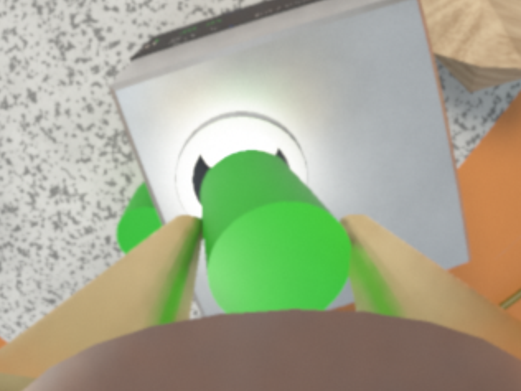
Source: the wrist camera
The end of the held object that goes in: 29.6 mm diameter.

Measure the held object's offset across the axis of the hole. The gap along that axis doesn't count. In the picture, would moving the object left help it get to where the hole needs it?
Yes

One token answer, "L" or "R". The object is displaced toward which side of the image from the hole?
R

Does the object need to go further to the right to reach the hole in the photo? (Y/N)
N

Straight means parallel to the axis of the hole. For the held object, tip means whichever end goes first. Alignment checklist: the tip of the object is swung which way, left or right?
left

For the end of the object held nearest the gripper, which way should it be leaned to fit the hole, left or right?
left

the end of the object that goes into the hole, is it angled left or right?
left
